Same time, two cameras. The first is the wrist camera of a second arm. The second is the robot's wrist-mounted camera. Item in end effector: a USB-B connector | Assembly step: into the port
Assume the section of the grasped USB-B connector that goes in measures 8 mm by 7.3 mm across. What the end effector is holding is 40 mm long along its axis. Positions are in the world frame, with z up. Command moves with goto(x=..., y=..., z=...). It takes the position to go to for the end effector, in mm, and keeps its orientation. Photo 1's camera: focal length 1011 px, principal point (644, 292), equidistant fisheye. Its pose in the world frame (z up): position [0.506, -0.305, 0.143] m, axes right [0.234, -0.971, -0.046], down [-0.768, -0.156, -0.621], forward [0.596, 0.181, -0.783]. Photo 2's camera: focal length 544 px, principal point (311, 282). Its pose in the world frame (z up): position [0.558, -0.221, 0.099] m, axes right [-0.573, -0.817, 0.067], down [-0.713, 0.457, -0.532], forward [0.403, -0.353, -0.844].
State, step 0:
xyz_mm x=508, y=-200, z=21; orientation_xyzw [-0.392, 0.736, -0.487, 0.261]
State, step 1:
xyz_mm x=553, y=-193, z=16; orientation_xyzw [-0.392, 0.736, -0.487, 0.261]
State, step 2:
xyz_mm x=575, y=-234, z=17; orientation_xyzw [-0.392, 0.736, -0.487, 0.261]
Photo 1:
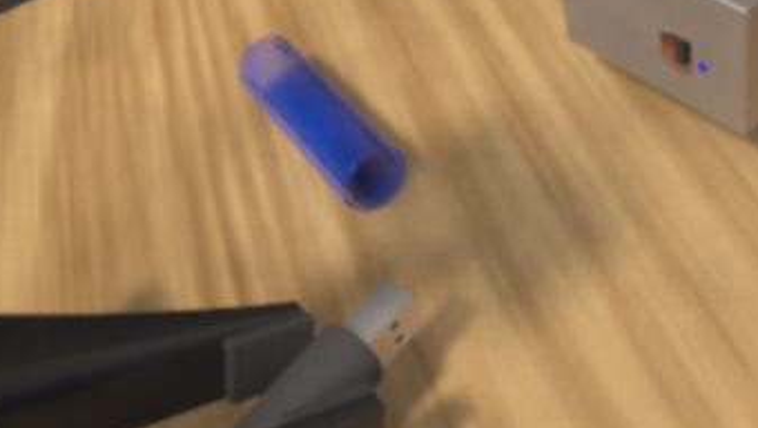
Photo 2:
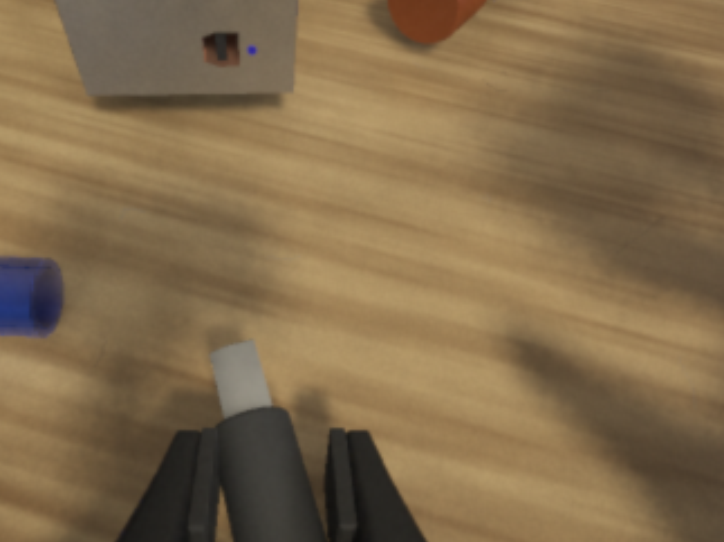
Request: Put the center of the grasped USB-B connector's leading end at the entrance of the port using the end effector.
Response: goto(x=635, y=-267, z=26)
